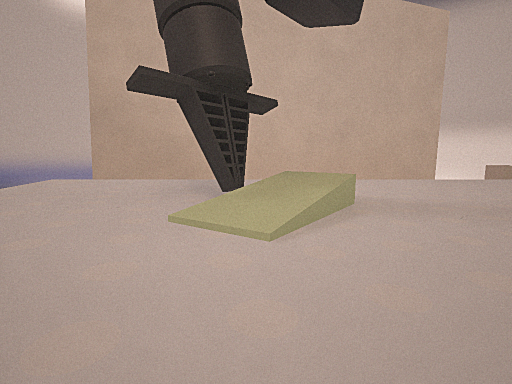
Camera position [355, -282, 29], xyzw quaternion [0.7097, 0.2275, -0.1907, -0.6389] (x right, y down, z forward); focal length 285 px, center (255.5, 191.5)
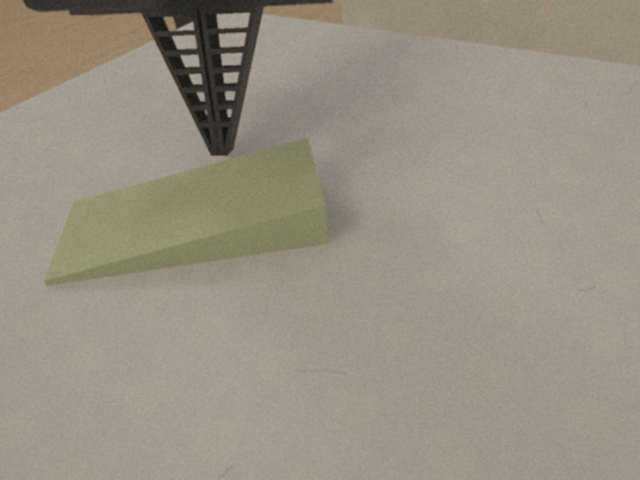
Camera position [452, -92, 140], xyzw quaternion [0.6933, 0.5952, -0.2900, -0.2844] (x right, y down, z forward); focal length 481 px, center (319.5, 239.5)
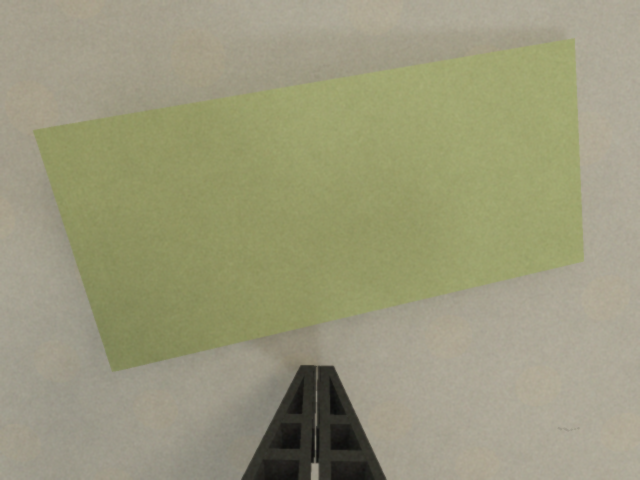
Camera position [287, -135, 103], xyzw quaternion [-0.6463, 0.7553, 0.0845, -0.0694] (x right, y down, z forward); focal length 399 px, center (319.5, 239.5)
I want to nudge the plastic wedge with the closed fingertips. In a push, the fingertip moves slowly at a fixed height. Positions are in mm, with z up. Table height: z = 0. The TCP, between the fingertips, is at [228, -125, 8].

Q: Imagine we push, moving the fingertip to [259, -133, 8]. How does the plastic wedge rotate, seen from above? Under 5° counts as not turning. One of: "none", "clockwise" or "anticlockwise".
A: anticlockwise

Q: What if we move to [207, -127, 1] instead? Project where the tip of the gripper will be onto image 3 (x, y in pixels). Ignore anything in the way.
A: [335, 433]
